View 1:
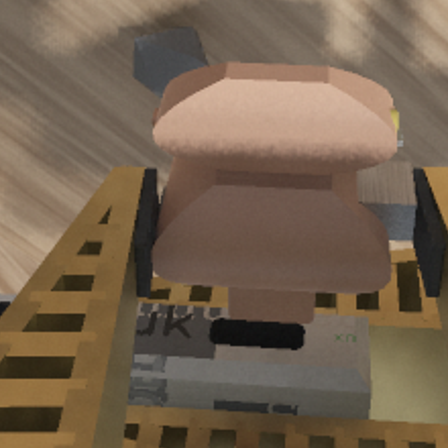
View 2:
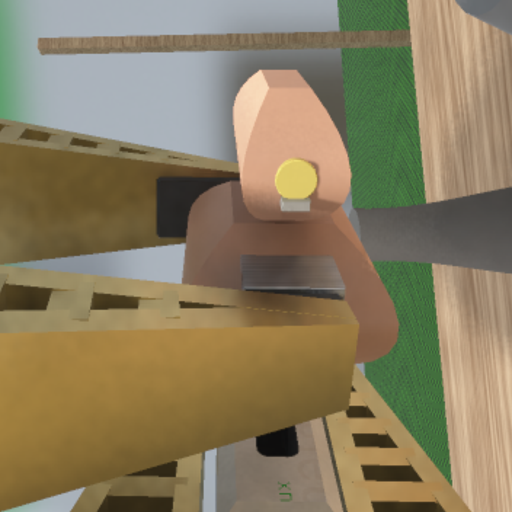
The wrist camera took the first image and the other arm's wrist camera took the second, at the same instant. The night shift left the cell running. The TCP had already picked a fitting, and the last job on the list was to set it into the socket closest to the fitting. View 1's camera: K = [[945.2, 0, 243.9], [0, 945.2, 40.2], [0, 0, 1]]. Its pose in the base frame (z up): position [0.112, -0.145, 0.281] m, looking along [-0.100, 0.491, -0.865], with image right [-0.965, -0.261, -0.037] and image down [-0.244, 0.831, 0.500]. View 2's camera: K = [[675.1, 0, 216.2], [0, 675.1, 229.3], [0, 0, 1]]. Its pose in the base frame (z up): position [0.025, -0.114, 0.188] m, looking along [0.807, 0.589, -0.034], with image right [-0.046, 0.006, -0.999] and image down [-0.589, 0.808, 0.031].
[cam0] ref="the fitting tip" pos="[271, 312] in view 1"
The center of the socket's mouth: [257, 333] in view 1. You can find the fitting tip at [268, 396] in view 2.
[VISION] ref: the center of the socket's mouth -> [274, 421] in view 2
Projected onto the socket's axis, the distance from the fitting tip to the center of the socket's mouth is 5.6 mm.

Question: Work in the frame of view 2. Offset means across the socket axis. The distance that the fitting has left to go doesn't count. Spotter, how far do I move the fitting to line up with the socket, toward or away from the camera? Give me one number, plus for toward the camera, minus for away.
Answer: -2.2 mm
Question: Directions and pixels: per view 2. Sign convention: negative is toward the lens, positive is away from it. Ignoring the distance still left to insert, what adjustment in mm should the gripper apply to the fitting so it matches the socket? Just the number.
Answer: 2.2
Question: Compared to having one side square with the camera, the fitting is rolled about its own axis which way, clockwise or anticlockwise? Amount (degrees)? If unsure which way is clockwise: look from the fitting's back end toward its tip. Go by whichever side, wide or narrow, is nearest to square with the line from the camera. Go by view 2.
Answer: anticlockwise, 6°
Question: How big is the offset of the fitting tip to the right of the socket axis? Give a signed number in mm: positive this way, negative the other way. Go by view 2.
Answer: -0.9
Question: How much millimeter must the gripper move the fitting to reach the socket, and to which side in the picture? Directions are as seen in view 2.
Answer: 0.9 mm to the right
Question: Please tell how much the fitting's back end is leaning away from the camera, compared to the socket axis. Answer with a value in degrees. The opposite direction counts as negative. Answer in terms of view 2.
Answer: 0
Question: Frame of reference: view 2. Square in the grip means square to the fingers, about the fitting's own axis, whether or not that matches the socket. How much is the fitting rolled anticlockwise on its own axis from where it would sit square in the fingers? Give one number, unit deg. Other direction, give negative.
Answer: -5
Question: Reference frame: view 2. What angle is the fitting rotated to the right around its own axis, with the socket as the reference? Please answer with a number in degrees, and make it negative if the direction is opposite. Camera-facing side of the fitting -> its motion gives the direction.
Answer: 0
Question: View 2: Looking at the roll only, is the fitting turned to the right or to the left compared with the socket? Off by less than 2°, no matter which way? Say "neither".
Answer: neither
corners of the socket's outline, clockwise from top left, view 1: [211, 317], [305, 323], [304, 350], [207, 344]
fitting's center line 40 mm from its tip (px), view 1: [276, 83]
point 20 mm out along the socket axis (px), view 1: [258, 231]
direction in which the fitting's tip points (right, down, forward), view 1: [-0.01, 0.88, 0.48]
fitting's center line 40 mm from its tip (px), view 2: [283, 93]
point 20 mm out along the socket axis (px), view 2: [281, 291]
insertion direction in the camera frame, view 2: [-0.01, 0.93, 0.36]
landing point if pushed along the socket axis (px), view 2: [267, 431]
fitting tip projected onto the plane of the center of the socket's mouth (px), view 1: [270, 340]
